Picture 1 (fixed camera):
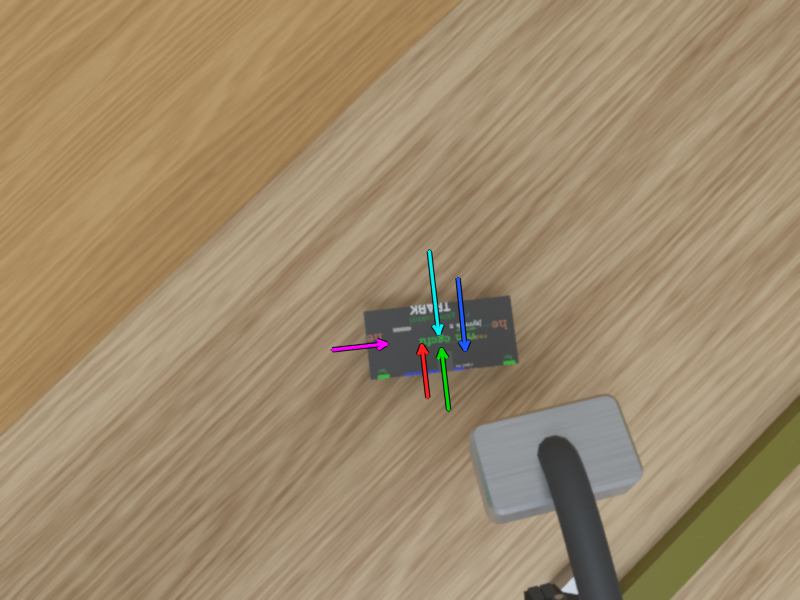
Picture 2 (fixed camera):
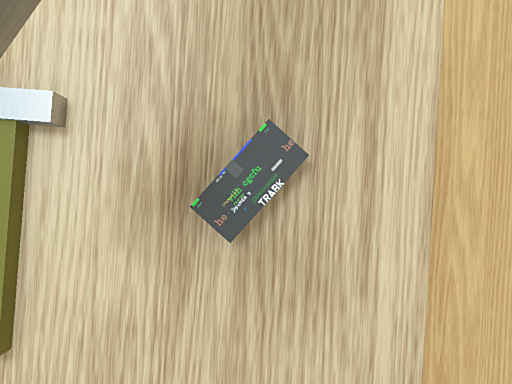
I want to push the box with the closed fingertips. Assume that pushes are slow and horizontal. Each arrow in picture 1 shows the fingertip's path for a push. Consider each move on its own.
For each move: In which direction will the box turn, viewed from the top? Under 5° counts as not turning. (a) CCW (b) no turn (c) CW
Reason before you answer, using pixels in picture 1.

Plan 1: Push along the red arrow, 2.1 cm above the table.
Center of mass: [439, 338]
Path: [427, 397] to [421, 345]
Looking along the push, its line passes 1.6 cm left of the center of mass.
Pushing on the left turns it clockwise.
Answer: c

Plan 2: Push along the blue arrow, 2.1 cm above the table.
Center of mass: [439, 338]
Path: [458, 278] to [465, 349]
Looking along the push, its line passes 2.0 cm left of the center of mass.
Pushing on the left turns it clockwise.
Answer: c
